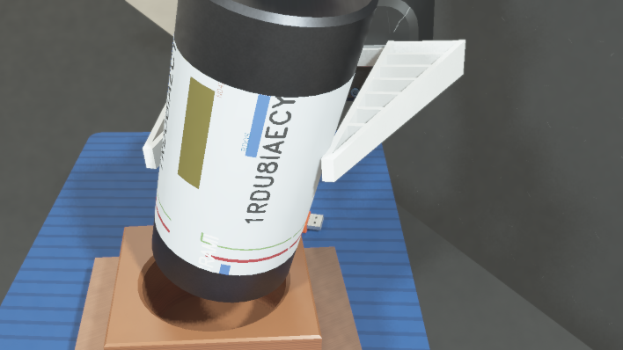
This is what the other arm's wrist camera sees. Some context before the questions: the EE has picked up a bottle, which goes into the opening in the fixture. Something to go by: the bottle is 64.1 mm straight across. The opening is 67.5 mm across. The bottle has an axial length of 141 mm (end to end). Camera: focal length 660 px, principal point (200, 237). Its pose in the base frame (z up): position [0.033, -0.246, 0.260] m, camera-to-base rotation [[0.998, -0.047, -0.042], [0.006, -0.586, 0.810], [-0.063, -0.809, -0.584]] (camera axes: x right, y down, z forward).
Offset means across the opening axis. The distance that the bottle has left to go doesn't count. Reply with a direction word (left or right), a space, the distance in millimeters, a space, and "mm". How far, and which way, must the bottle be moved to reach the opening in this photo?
left 4.4 mm
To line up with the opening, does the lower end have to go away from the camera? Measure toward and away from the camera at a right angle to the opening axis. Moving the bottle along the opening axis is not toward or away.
no
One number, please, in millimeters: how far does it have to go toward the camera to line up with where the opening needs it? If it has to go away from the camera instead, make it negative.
+1.6 mm
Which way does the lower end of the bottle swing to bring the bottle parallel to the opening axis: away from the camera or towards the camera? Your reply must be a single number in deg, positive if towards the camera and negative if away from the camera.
9
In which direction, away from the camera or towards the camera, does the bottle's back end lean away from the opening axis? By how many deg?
9 degrees towards
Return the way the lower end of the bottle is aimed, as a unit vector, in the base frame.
[-0.19, 0.15, -0.97]
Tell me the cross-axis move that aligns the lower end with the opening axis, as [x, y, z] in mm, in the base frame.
[-4.3, -1.7, 0.0]
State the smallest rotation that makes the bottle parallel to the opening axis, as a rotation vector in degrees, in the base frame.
[-9, -11, 0]
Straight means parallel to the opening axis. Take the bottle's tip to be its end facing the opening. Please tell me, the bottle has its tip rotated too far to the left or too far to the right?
Too far to the left.
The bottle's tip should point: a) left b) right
b
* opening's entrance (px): (213, 277)
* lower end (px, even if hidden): (221, 251)
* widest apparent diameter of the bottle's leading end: 131 px
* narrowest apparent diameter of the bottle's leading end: 93 px
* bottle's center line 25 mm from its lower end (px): (230, 210)
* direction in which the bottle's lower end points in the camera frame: [-0.13, 0.70, 0.70]
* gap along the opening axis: 14.2 mm
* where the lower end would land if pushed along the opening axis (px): (222, 275)
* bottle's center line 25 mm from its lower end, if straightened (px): (218, 205)
